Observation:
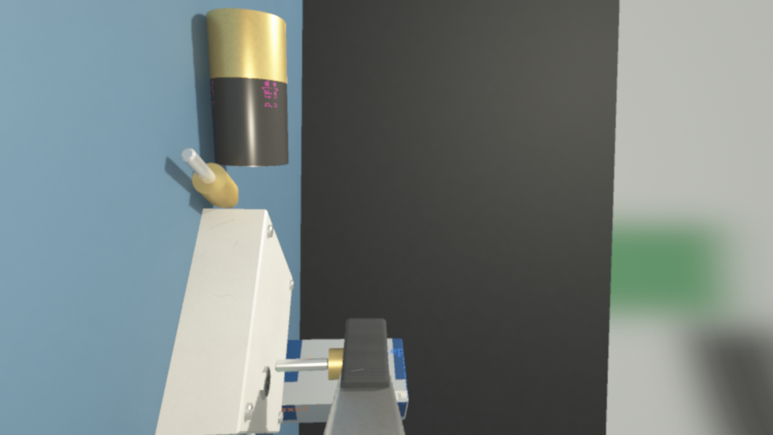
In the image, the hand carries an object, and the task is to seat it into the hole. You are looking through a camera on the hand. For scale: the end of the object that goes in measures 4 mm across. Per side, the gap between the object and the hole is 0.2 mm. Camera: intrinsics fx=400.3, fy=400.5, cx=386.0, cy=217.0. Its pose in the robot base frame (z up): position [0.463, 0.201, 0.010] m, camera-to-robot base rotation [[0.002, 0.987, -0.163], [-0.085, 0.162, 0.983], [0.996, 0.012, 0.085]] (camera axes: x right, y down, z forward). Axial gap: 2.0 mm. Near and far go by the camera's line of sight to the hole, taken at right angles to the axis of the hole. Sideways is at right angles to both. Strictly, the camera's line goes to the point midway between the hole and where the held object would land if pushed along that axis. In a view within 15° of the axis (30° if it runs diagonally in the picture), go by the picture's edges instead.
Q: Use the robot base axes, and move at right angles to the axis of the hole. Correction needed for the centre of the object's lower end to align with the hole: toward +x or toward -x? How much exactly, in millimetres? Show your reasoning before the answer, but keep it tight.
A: Move toward the bottom of the picture ≈ 5.2 mm, along [0.98, -0.20, 0.00]
Move further from the camera ≈ -0.9 mm, along [0.20, 0.98, 0.00]
x: 5.2 × 0.98 + -0.9 × 0.2 = 4.9 mm
Final answer: 4.9 mm +x
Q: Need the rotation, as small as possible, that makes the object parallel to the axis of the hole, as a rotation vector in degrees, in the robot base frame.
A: [2, 1, 0]
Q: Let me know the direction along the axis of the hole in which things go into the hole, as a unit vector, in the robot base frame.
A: [0.00, 0.00, -1.00]
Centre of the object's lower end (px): (275, 365)
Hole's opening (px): (267, 382)
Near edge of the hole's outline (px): (266, 382)
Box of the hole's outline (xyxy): [266, 375, 269, 389]
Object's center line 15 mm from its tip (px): (319, 364)
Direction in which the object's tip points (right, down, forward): [-0.99, -0.01, -0.12]
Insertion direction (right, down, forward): [-1.00, -0.01, -0.08]
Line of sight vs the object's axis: 82 degrees
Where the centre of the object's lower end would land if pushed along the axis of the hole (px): (269, 366)
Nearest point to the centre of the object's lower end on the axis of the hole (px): (273, 382)
